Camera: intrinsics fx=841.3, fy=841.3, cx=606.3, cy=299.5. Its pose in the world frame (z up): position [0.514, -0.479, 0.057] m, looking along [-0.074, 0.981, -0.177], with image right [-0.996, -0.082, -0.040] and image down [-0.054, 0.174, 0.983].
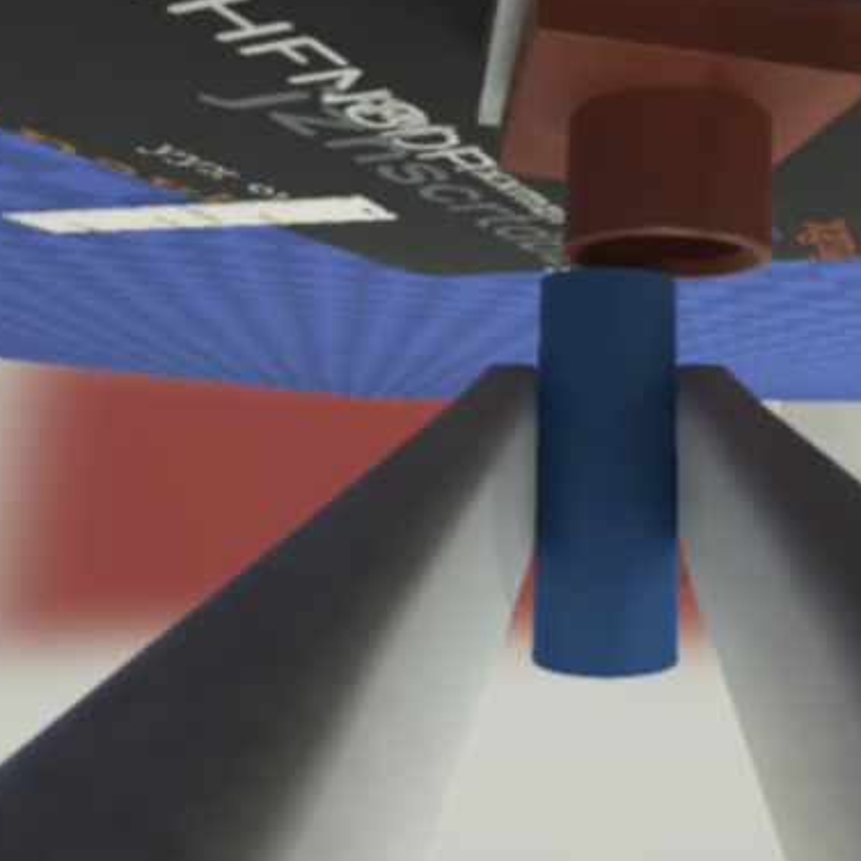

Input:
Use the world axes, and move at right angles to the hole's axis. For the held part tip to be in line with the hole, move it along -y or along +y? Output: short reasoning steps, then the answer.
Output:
Move right ≈ 8.0 mm, along [-0.99, -0.11, 0.00]
Move to the far side ≈ -9.1 mm, along [-0.11, 0.99, 0.00]
y: 8.0 × -0.11 + -9.1 × 0.99 = -9.9 mm
Answer: -y

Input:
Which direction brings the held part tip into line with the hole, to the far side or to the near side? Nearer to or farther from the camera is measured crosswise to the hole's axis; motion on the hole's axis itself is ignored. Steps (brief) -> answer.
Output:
Tip at (608,281), hole at (666,258)
Gap along the axis ≈ 1.6 mm
Pushed straight in, it lands at (608,270)
Its miss has a component of 14.2 px to the far side
Scale that way ≈ 1.56 px/mm
Offset = 14.2 / 1.56 = 9.1 mm
Answer: near side

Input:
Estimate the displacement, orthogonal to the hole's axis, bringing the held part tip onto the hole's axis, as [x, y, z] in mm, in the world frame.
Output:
[-7.0, -9.9, 0.0]

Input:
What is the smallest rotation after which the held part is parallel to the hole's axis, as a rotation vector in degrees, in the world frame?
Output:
[0, 2, 0]

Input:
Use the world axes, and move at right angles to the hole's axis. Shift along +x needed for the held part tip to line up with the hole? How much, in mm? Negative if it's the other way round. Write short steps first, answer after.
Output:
Move right ≈ 8.0 mm, along [-0.99, -0.11, 0.00]
Move to the far side ≈ -9.1 mm, along [-0.11, 0.99, 0.00]
x: 8.0 × -0.99 + -9.1 × -0.11 = -6.9 mm
Answer: -6.9

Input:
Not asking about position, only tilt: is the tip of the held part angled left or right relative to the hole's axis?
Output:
left

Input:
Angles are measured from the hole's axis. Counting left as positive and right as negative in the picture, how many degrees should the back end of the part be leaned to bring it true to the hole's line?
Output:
2°

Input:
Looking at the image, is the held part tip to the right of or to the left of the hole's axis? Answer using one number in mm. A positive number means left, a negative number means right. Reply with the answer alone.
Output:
8.0

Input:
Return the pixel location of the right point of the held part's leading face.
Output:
(676,281)

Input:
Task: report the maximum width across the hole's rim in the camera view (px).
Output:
155

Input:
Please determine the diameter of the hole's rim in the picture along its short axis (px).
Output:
35

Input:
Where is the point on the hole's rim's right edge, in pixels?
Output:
(743,261)

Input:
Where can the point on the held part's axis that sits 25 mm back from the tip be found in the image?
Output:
(606,455)

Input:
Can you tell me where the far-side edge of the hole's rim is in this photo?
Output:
(663,274)

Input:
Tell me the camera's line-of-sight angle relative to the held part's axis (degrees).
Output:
79

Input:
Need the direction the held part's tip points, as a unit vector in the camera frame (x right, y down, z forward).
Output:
[0.01, -0.99, 0.17]
